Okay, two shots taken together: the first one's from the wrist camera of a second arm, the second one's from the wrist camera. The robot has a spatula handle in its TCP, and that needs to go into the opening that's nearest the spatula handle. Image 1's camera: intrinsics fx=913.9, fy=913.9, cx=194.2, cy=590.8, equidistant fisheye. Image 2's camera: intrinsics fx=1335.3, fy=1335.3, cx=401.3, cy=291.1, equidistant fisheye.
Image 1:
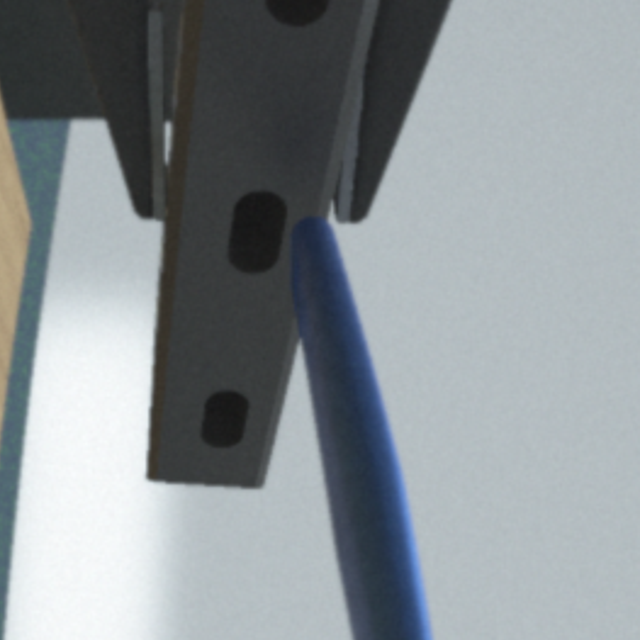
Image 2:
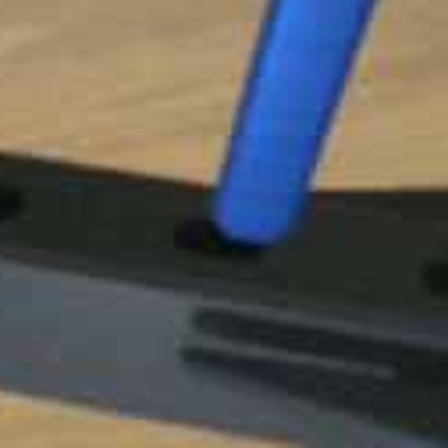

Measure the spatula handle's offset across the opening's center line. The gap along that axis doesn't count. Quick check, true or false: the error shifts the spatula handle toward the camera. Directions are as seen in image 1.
True

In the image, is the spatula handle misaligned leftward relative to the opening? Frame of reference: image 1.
No

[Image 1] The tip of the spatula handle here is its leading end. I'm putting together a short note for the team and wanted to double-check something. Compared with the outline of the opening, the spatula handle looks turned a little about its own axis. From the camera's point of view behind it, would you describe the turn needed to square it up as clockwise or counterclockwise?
Clockwise

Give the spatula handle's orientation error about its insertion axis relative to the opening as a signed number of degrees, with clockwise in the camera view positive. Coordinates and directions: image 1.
-8°

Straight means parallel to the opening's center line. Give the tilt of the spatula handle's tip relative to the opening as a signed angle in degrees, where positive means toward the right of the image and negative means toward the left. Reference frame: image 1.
-2°

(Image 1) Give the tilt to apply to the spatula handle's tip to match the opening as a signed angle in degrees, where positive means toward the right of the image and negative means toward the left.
+2°

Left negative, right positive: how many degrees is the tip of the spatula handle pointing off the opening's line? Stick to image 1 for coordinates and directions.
-2°

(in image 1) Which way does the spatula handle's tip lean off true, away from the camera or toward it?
Away

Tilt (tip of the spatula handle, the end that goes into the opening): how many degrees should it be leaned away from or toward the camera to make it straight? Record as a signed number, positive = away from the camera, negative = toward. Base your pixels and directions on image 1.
-11°

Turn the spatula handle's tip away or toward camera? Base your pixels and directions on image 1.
toward
